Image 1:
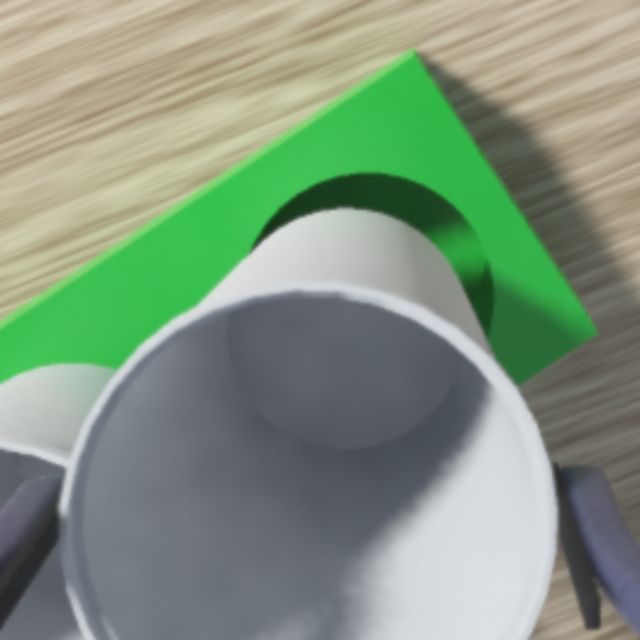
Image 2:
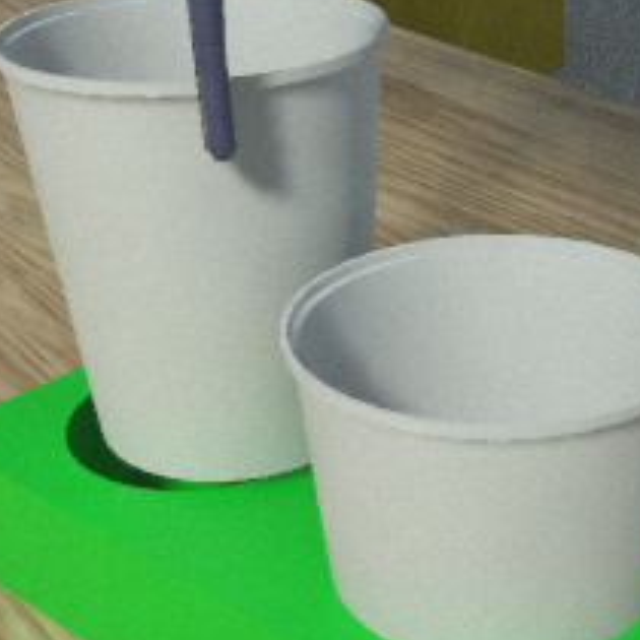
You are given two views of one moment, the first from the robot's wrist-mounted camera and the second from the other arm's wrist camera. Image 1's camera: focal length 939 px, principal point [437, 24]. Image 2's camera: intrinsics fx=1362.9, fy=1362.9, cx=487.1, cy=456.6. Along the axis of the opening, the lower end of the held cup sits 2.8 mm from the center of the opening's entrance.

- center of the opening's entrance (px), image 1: [367, 298]
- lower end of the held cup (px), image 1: [347, 330]
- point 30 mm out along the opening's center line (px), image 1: [360, 349]
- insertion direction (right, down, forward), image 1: [-0.03, -0.03, 1.00]
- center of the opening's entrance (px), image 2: [206, 416]
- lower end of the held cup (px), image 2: [238, 410]
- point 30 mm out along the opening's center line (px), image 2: [188, 281]
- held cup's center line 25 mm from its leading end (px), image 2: [224, 297]
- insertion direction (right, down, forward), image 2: [0.01, 0.85, 0.52]
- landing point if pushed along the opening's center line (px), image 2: [239, 422]
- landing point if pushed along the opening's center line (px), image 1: [347, 326]
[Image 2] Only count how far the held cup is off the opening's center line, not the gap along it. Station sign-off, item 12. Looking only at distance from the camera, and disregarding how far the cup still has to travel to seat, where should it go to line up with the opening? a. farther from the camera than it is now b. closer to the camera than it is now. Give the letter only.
a
